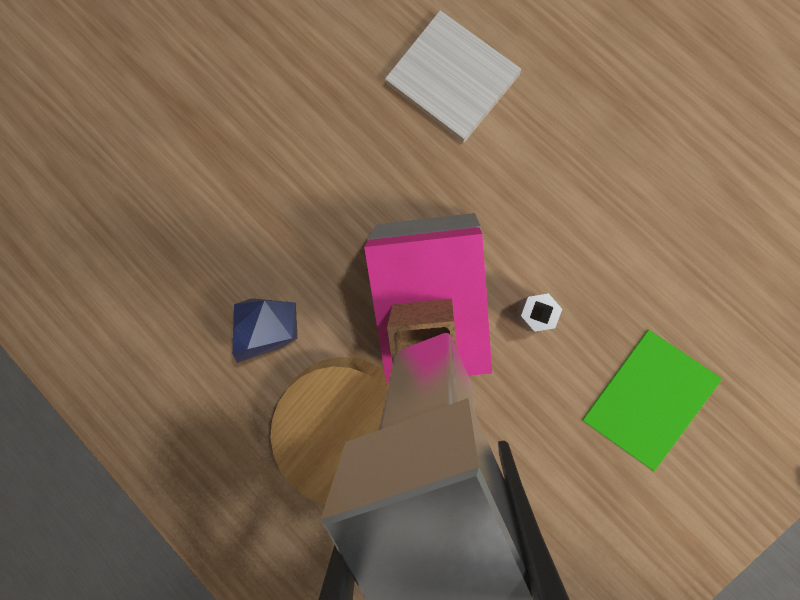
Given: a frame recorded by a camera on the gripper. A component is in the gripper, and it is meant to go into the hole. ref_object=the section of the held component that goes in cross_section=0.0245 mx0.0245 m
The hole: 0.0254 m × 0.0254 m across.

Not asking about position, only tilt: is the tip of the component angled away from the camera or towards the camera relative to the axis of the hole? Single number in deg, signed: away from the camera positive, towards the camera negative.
5

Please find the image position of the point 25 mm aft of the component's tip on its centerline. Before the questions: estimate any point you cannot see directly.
(432, 396)

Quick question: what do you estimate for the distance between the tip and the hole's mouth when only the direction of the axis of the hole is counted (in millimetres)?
21.3

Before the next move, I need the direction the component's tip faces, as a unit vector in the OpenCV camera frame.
[0.07, -0.27, 0.96]

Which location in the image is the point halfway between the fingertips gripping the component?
(431, 452)

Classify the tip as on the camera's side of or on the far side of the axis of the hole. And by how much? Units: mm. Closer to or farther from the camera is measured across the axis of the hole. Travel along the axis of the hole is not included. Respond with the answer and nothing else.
4.9 mm to the camera's side

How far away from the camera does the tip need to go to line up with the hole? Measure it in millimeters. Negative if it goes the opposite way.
4.9

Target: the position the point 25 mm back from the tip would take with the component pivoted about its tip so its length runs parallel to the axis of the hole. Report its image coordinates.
(431, 401)

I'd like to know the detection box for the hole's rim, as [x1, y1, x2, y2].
[392, 326, 454, 381]

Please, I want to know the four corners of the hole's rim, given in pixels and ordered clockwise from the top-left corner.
(392, 331), (449, 326), (454, 376), (400, 381)

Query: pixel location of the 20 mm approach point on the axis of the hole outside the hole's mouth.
(422, 376)

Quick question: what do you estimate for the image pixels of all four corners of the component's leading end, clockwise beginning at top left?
(394, 353), (448, 332), (470, 382), (417, 401)

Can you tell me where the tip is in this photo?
(432, 368)

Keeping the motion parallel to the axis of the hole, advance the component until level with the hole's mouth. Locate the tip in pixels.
(432, 345)

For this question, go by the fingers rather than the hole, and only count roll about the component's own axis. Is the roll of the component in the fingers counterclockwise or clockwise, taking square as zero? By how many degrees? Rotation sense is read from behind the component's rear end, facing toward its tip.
17° counterclockwise

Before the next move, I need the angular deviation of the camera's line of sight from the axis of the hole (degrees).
27

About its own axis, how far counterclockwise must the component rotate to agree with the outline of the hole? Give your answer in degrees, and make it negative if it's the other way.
-17

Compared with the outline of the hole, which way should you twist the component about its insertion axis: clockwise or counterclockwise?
Twist it clockwise.
